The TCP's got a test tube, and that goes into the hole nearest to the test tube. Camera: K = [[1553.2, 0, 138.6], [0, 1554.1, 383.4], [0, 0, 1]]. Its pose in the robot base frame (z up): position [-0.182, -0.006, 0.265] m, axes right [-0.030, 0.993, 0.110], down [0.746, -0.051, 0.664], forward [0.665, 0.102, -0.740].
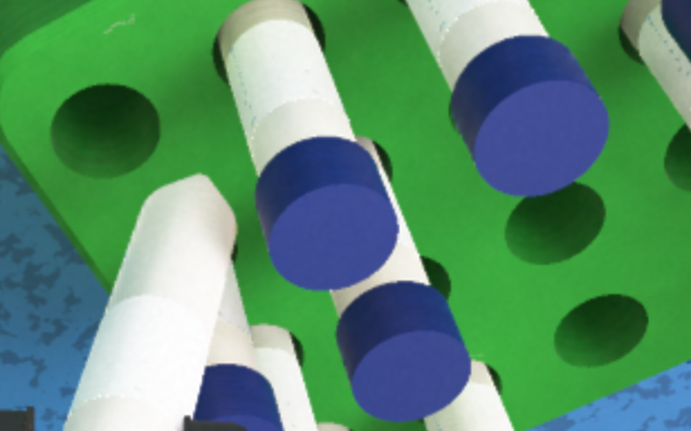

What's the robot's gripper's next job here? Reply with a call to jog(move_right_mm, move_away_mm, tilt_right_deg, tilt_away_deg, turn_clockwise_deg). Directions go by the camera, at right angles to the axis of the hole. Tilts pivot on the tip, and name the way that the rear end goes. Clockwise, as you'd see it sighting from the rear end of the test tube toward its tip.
jog(-10.8, -2.5, 15, 9, 0)

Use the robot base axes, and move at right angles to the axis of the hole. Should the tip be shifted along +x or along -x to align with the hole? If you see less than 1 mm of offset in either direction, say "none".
none

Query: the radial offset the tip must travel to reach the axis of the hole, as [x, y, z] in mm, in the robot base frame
[-0.2, -11.0, 0.0]

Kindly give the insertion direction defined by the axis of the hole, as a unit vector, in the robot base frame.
[0.00, 0.00, -1.00]

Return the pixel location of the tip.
(199, 184)

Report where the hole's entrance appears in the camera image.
(105, 132)

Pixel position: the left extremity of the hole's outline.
(51, 143)

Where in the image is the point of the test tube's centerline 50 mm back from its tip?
(132, 410)

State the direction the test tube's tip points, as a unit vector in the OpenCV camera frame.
[0.17, -0.57, 0.80]

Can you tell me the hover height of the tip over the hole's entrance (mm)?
12.8 mm

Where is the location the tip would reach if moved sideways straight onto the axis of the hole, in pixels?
(115, 186)

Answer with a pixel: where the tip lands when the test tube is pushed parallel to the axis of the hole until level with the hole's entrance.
(186, 130)
